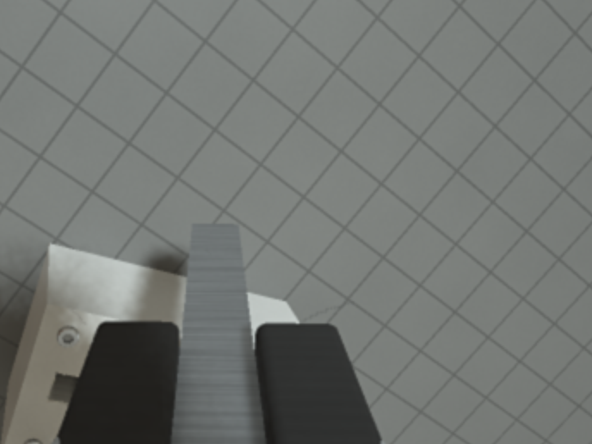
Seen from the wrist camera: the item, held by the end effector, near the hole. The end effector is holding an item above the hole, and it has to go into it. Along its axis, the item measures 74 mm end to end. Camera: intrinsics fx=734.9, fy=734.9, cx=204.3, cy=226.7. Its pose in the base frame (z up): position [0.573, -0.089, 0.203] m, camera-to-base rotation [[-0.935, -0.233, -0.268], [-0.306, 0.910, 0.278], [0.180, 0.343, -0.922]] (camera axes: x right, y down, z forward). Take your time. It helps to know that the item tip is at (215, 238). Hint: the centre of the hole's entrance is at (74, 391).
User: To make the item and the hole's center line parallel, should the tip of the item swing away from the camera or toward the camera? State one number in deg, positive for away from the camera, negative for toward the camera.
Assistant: -6
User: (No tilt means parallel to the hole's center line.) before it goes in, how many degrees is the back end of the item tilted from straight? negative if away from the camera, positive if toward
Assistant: +6°
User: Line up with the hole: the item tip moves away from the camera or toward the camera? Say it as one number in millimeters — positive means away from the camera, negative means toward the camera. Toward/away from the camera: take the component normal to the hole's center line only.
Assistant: 27.3
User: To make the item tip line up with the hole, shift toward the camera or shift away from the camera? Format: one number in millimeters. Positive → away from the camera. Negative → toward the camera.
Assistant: 27.3
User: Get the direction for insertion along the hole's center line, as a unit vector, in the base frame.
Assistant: [0.00, 0.00, -1.00]
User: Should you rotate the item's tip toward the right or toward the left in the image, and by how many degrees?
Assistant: Toward the left, 10°
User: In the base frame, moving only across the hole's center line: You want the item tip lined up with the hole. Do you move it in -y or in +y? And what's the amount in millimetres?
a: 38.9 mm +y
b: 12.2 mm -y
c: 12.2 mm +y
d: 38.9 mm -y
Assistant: a
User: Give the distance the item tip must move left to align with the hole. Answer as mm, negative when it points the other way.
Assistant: 31.8
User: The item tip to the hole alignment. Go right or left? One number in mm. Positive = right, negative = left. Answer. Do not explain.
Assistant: -31.8
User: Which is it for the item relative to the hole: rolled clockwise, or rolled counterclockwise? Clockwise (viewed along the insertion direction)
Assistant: counterclockwise
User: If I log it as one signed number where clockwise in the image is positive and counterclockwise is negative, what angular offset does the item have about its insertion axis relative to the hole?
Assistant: -18°
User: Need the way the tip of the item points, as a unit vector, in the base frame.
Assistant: [-0.20, 0.01, -0.98]
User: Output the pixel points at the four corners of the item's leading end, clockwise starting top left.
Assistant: (192, 223), (238, 224), (237, 253), (192, 253)
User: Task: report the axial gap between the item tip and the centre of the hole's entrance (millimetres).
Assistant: 5.0 mm
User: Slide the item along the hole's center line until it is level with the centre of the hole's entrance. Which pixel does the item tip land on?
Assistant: (209, 229)
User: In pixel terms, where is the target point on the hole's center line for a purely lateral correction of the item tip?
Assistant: (74, 405)
